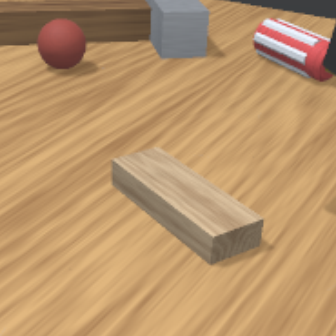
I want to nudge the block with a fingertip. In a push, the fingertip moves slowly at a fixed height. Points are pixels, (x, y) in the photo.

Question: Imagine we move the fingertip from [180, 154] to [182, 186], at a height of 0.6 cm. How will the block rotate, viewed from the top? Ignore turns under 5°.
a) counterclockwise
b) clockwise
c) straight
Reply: a
